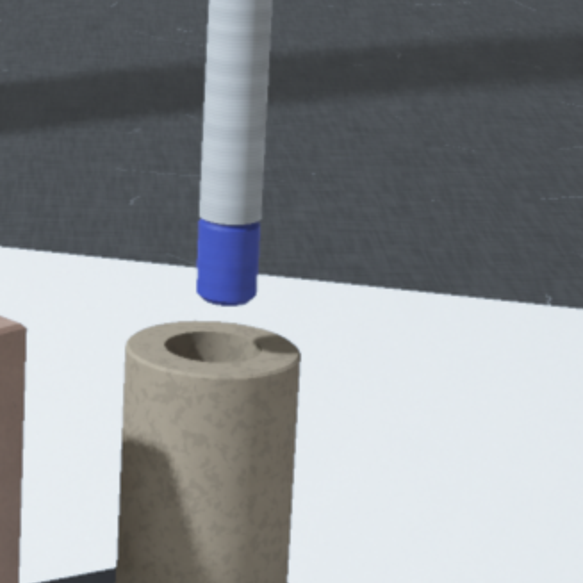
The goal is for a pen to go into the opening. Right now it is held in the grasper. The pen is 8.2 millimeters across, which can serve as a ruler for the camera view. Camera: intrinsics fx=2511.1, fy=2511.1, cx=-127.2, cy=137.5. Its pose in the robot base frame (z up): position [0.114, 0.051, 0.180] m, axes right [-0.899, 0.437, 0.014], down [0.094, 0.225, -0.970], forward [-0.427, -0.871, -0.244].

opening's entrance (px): (212, 346)
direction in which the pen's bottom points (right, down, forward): [-0.01, 0.97, 0.24]
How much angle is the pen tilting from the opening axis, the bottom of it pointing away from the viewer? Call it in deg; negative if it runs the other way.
0
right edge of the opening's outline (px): (261, 349)
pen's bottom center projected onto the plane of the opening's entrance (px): (223, 351)
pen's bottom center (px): (226, 299)
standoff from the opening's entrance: 7.4 mm
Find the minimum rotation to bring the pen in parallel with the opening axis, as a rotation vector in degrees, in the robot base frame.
[0, 0, 0]
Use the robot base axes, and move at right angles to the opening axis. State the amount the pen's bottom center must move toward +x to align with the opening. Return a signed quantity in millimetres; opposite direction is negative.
+0.2
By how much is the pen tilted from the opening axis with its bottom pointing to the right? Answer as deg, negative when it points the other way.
0
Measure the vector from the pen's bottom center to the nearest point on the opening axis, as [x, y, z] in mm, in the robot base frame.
[0.2, -2.3, 0.0]
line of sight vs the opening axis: 71 degrees
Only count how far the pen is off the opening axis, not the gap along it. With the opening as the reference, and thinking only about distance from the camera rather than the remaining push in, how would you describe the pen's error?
Closer to the camera than the target
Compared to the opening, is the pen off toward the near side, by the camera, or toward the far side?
Toward the near side, 1.8 mm.
